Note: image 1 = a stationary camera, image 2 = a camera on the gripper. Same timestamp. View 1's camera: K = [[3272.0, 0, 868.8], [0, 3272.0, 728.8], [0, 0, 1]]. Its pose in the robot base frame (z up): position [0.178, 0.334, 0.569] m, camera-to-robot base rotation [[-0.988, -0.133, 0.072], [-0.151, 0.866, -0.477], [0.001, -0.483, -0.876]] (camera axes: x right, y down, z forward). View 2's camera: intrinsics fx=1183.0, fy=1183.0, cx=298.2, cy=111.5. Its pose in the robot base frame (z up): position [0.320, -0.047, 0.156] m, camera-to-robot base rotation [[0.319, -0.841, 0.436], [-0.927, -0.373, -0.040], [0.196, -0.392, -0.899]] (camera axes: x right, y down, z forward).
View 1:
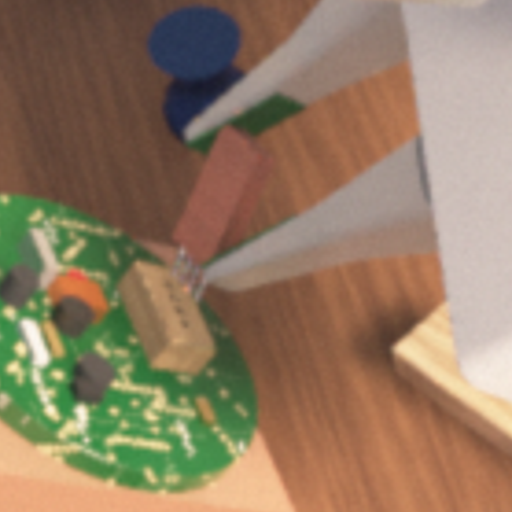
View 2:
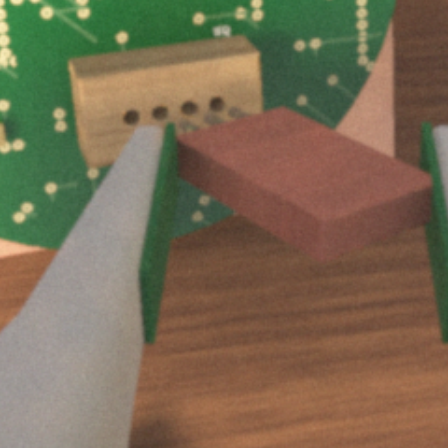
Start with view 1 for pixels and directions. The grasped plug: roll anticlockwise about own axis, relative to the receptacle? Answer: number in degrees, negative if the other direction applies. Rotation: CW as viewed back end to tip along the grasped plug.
-2

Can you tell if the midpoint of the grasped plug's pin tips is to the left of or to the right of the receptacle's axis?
Left

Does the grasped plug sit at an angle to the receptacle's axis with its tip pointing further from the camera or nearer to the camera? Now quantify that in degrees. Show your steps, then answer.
If it were straight, the grasped plug would be seen about 58° from end-on
It's seen about 73° from end-on
Its back end leans 73 - 58 = 15° further from the camera, so its tip points nearer to the camera
Answer: Nearer, 15°

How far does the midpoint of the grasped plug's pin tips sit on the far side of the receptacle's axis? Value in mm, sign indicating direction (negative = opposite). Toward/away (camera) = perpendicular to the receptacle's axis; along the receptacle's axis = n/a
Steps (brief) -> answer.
View 1: tip at (184, 287), receptacle at (177, 304)
View 2: tip at (195, 121), receptacle at (175, 111)
Let g be the gap along the axis, d the offset away from view 1's camera, and s the offset to the right in view 1
s ≈ -1.0 mm
In view 1 it looks 3.7 mm out along the axis: 0.85 g + 0.53 d = 3.7
In view 2 it looks 2.2 mm out along the axis: 0.41 g + 0.85 d + 0.33 s = 2.2
Solving: g = 3.6 mm, d = 1.3 mm
Answer: 1.3
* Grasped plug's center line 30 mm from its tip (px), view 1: (242, 157)
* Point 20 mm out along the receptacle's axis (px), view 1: (229, 238)
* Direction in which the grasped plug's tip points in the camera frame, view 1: [-0.46, 0.83, 0.32]
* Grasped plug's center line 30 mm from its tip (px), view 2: (358, 207)
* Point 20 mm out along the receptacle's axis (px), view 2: (216, 176)
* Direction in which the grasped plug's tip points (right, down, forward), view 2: [-0.60, -0.28, 0.75]
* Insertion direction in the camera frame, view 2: [-0.31, -0.34, 0.89]
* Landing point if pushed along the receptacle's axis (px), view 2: (188, 111)
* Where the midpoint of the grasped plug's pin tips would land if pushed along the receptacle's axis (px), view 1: (175, 298)
